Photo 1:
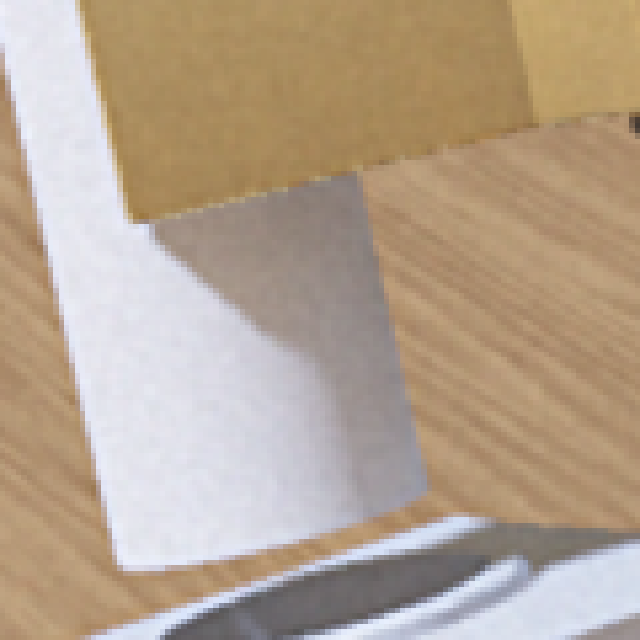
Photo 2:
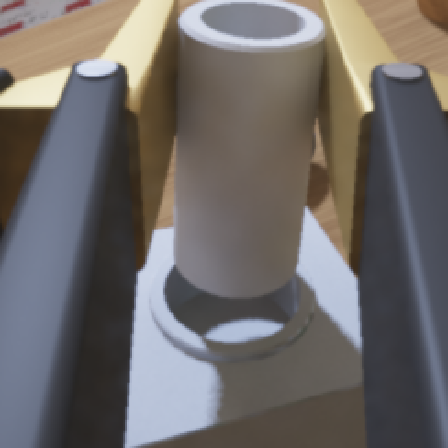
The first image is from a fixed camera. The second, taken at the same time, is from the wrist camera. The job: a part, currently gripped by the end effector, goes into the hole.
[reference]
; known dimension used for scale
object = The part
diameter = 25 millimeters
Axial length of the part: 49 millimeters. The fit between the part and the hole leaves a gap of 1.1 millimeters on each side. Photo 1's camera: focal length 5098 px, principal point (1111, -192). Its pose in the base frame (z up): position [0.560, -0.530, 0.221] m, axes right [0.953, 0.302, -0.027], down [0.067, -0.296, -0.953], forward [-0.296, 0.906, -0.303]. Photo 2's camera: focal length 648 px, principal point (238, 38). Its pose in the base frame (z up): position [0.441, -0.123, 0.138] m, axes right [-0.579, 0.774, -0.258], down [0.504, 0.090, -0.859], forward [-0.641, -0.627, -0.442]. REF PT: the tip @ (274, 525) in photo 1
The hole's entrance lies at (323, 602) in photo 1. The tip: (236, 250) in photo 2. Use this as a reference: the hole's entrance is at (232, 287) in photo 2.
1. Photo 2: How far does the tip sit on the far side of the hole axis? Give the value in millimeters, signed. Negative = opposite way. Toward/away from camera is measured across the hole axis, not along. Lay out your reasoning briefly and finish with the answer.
Photo 2: tip at (236, 250), hole at (232, 287)
Photo 1: tip at (274, 525), hole at (323, 602)
Let g be the gap along the axis, d the offset away from photo 2's camera, and s the offset to the right in photo 2
s ≈ 0.4 mm
In photo 2 it looks 6.7 mm out along the axis: 0.74 g + 0.68 d = 6.7
In photo 1 it looks -2.4 mm across the axis (right is positive): -0.99 d - 0.1 s = -2.4
Solving: g = 6.9 mm, d = 2.4 mm
Final answer: 2.4

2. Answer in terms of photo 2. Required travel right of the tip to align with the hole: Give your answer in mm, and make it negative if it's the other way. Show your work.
Tip at (236, 250), hole at (232, 287)
Gap along the axis ≈ 6.9 mm
Pushed straight in, it lands at (235, 278)
Its miss has a component of 2.2 px right
Scale that way ≈ 5.01 px/mm
Offset = 2.2 / 5.01 = 0.4 mm
Final answer: -0.4

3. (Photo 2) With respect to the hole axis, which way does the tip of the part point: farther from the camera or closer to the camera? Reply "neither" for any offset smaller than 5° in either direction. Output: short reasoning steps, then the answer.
Tip at (236, 250)
30 mm back along its center line: (246, 116)
If it were straight, that would be at (240, 115)
The difference has a component of 0.7 px closer to the camera
At about 2.67 px/mm, that's 0.7 / 2.67 = 0.3 mm
Its tail end leans asin(0.3 / 30) = 1° that way, so its tip points farther from the camera
Final answer: neither

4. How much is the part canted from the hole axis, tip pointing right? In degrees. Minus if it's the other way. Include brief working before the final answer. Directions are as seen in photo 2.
Tip at (236, 250)
30 mm back along its center line: (246, 116)
If it were straight, that would be at (240, 115)
The difference has a component of 5.5 px right
At about 5.55 px/mm, that's 5.5 / 5.55 = 1.0 mm
Its tail end leans asin(1.0 / 30) = 2° that way, so its tip points left
Final answer: -2
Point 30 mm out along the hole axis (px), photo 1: (239, 236)
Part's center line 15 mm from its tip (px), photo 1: (233, 341)
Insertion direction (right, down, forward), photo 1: [0.21, 0.98, 0.06]
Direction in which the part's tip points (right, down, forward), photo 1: [0.21, 0.98, 0.03]
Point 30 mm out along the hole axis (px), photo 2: (236, 155)
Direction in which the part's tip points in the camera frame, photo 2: [-0.06, 0.92, 0.38]
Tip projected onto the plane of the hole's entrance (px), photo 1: (293, 609)
